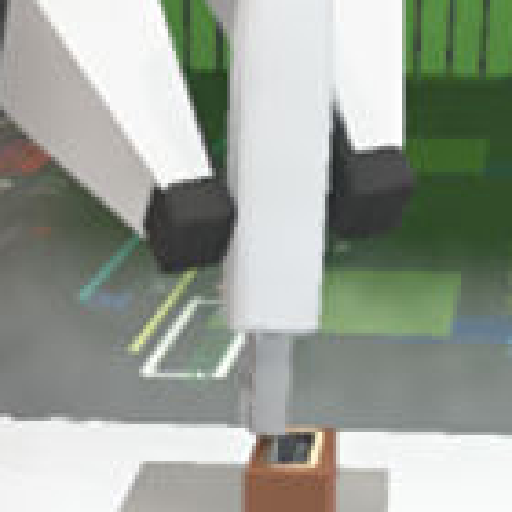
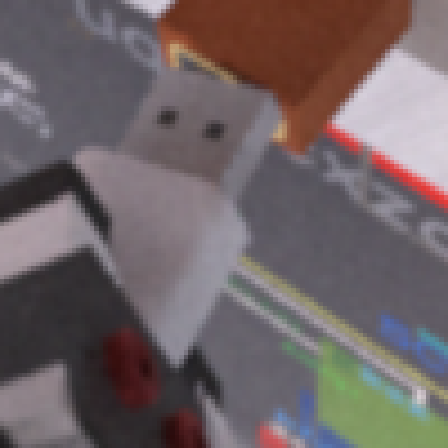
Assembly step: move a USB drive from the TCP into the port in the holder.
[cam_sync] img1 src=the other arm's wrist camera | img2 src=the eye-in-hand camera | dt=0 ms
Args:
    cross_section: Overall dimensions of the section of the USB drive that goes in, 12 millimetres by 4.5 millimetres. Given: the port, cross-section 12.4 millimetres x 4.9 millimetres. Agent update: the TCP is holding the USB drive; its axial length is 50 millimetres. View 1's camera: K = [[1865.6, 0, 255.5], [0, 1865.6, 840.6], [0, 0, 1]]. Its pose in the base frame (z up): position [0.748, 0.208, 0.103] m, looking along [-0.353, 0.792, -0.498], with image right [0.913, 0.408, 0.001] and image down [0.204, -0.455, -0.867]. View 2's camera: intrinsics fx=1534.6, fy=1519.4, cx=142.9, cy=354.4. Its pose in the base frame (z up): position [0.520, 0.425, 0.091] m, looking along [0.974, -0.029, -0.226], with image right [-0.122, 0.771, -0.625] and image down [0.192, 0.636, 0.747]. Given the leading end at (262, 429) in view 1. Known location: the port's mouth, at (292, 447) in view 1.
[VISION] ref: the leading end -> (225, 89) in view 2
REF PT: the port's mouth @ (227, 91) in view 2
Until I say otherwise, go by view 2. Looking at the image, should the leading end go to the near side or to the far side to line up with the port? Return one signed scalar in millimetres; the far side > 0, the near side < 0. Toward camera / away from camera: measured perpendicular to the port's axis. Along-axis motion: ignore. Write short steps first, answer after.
View 2: leading end at (225, 89), port at (227, 91)
View 1: leading end at (262, 429), port at (292, 447)
Let g be the gap along the axis, d the offset away from view 2's camera, and s the offset to the right in view 2
s ≈ -0.2 mm
In view 2 it looks 0.0 mm out along the axis: 0.92 g + 0.38 d = 0.0
In view 1 it looks -3.7 mm across the axis (right is positive): 0.88 d + 0.48 s = -3.7
Solving: g = 1.7 mm, d = -4.1 mm
=> 4.1

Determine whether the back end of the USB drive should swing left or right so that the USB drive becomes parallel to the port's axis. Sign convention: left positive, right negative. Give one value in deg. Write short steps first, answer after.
Leading end at (225, 89)
20 mm back along its center line: (126, 260)
If it were straight, that would be at (93, 240)
The difference has a component of 37.9 px right
At about 10.71 px/mm, that's 37.9 / 10.71 = 3.5 mm
Its back end leans asin(3.5 / 20) = 10° that way, so its leading end points left
=> 10

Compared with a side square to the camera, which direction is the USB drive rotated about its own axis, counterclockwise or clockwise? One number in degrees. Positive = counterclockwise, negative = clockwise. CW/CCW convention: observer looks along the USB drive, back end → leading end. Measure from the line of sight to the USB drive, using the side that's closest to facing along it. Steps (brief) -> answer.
Across its leading end, its midline runs from (173, 75) to (278, 104)
Square to the camera, that would run from (171, 58) to (279, 120)
So it's rolled about 32° counterclockwise
=> 32

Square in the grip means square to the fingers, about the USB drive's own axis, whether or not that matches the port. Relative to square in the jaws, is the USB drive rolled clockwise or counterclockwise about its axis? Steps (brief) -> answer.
Across its leading end, its midline runs from (173, 75) to (278, 104)
Square in the fingers, that would run from (181, 87) to (271, 92)
So it's rolled about 18° clockwise
=> Clockwise

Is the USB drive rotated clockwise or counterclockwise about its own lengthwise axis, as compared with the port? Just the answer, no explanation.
Counterclockwise

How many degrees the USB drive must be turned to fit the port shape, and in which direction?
13° clockwise
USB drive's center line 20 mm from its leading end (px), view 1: (271, 257)
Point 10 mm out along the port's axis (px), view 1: (293, 365)
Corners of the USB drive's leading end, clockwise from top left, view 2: (166, 62), (272, 90), (284, 117), (180, 88)
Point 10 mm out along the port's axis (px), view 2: (164, 163)
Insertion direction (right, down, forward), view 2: [0.62, -0.75, 0.23]
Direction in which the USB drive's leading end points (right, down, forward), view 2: [0.47, -0.84, 0.25]
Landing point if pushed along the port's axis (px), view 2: (236, 77)
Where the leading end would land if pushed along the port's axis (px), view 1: (262, 443)

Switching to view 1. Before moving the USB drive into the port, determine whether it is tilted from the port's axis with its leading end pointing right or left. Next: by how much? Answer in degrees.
3° left
